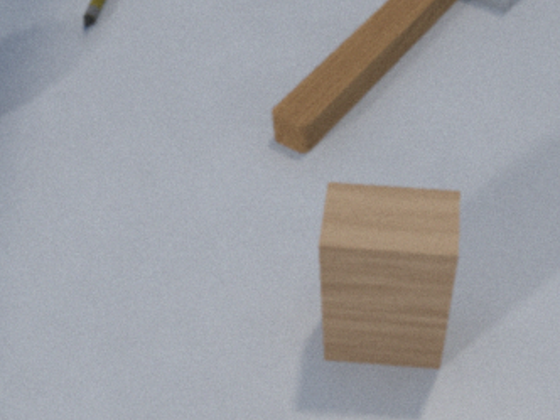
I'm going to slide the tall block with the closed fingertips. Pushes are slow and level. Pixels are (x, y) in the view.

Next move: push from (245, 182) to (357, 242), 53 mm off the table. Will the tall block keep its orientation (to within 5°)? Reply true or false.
true
